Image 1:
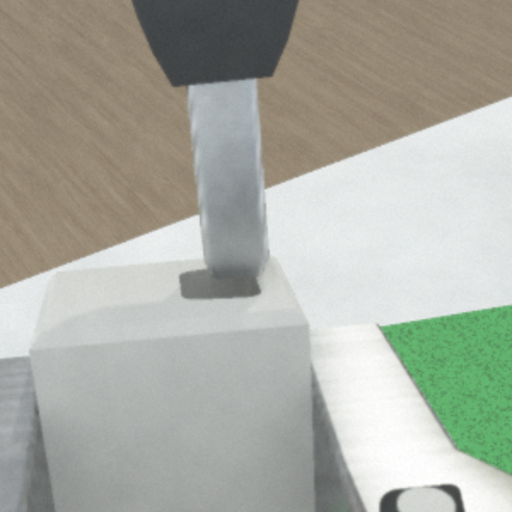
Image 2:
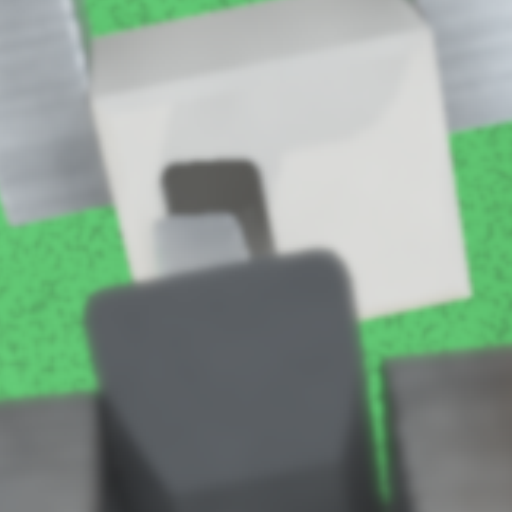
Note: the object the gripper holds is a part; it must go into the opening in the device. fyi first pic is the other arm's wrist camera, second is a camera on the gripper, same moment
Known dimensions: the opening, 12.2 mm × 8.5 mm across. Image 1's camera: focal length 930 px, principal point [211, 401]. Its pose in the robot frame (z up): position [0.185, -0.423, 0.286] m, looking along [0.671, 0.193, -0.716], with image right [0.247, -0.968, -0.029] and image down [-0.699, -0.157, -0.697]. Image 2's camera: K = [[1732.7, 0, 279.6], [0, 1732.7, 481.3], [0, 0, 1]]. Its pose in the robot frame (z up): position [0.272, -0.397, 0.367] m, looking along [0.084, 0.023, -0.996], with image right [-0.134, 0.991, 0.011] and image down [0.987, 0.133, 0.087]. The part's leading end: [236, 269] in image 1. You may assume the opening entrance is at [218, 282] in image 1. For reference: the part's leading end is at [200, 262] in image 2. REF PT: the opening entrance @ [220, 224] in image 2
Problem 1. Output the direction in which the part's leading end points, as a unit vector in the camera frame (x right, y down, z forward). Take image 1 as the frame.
[0.10, 0.93, 0.36]

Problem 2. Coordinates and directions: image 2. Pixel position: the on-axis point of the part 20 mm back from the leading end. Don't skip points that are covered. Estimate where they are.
[224, 363]

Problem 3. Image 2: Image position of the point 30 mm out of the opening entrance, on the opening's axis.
[248, 353]

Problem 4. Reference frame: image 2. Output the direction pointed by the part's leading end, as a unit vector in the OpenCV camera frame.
[-0.13, -0.48, 0.87]

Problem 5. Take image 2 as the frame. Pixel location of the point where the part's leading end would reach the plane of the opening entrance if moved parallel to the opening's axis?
[200, 261]

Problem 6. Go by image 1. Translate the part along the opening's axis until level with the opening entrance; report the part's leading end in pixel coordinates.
[236, 273]

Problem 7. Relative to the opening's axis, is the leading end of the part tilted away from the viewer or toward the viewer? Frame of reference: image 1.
Toward

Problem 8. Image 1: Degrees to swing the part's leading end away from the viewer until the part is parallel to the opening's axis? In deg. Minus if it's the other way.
4

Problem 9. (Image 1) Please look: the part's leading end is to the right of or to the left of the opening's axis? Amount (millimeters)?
2.1 mm right

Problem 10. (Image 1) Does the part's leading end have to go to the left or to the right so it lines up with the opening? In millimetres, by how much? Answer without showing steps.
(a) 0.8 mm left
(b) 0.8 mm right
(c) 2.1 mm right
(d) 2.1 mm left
d

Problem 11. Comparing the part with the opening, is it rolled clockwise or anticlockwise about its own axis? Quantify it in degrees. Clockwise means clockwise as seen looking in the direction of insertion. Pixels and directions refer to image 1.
2 degrees clockwise

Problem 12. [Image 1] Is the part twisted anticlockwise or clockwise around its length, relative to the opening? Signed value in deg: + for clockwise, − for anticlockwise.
2

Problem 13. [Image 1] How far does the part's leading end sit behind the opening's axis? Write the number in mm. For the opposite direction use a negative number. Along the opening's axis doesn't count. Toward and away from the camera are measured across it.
2.9

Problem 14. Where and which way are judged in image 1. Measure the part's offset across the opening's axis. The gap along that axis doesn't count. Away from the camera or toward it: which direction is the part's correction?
Toward the camera.

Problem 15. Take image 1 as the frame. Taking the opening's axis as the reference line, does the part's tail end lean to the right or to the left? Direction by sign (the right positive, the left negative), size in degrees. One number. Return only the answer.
-1
